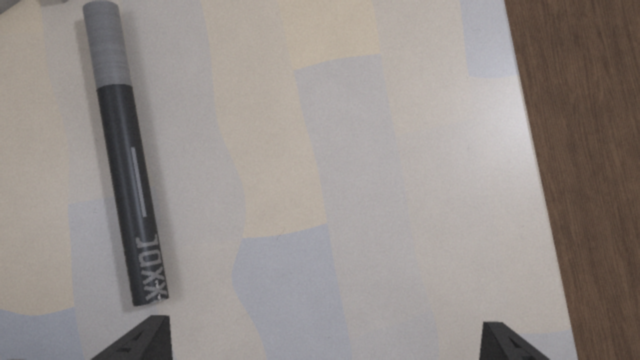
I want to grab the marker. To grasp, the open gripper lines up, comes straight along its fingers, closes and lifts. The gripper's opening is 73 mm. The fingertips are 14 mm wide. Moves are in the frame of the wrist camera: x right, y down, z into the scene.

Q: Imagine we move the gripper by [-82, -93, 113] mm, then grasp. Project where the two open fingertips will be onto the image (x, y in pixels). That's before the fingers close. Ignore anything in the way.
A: [62, 61] and [222, 63]

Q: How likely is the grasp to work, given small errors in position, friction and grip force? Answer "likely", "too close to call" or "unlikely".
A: too close to call
